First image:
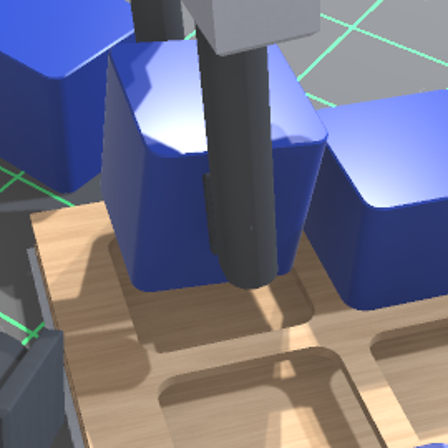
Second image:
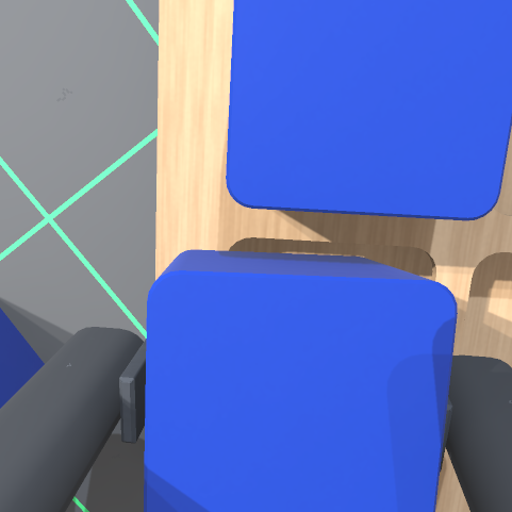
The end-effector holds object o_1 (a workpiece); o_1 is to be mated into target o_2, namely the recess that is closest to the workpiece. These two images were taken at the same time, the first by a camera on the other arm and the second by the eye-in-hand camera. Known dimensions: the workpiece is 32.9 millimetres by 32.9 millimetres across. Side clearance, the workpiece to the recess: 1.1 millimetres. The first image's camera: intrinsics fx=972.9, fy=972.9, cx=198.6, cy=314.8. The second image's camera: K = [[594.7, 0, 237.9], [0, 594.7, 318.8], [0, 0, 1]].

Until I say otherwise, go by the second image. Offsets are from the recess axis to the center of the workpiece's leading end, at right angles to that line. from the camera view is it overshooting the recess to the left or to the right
to the left
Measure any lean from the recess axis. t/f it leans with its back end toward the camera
true
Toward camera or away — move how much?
1.6 mm away from the camera.
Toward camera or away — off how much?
1.6 mm toward the camera.
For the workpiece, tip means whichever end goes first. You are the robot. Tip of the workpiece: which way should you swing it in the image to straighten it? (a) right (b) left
a
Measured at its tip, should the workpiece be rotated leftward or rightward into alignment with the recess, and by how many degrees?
Rightward, 5°
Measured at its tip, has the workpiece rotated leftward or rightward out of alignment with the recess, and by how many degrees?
Leftward, 5°
